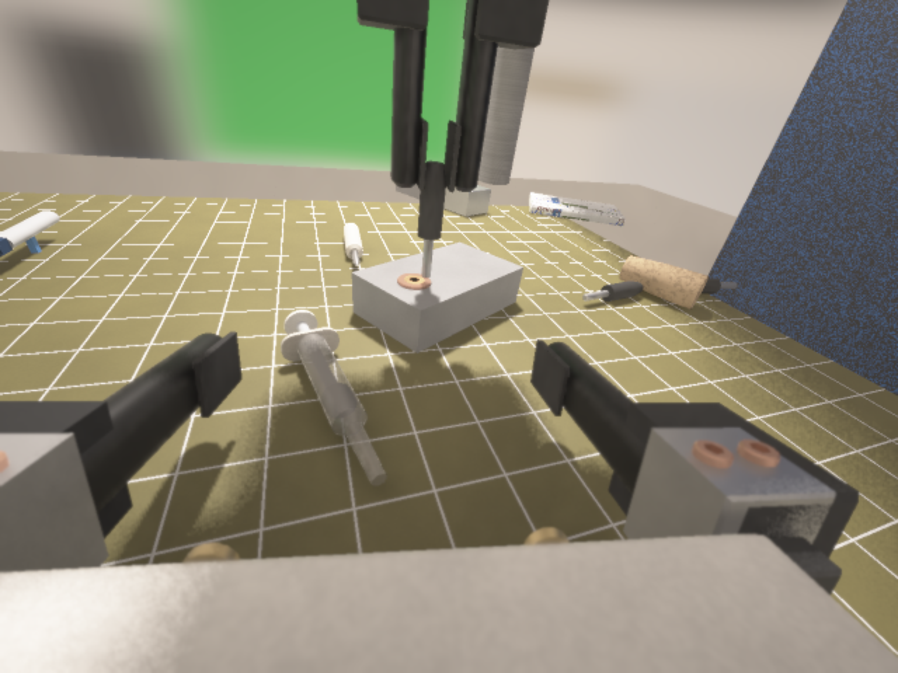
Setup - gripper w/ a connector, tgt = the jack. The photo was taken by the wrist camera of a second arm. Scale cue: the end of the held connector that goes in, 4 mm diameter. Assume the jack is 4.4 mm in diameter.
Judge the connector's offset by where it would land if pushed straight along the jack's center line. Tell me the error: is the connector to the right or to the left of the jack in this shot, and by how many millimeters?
To the right, 4.9 millimeters
